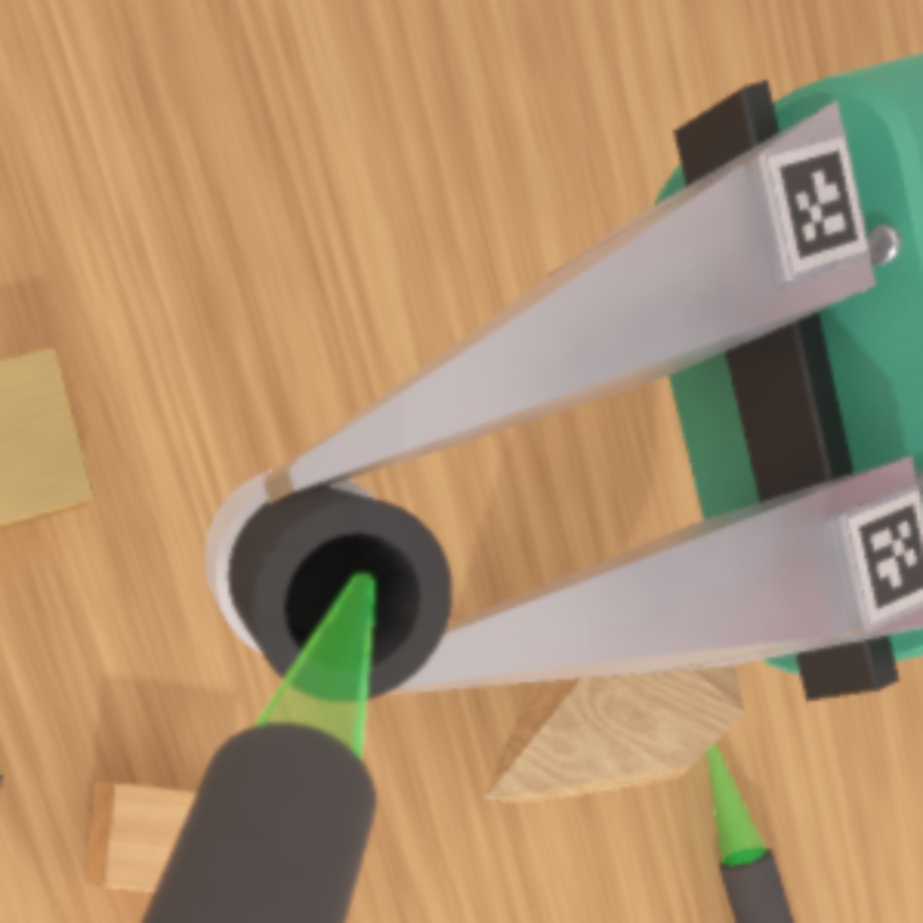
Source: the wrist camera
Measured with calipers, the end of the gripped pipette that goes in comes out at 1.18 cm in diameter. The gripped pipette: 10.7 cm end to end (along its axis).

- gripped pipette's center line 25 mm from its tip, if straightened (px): [408, 613]
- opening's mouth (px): [352, 603]
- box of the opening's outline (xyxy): [284, 533, 420, 671]
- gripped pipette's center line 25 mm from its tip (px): [319, 709]
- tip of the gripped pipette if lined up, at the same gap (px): [376, 621]

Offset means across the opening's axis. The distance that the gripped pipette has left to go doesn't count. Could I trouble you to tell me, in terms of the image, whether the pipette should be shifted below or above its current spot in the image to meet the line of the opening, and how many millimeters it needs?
Below, 3.7 mm

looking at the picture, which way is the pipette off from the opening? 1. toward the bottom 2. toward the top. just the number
2
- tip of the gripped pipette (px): [362, 584]
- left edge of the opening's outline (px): [284, 603]

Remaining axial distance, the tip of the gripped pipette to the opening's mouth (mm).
Can't tell exactly from nearly end-on: about 6 to 24 mm. A look from the side would help.

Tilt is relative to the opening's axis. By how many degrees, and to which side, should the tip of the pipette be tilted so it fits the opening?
16° to the left

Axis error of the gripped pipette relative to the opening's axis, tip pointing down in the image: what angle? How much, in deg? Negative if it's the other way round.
-21

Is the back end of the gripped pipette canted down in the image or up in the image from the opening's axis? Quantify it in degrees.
21 degrees down
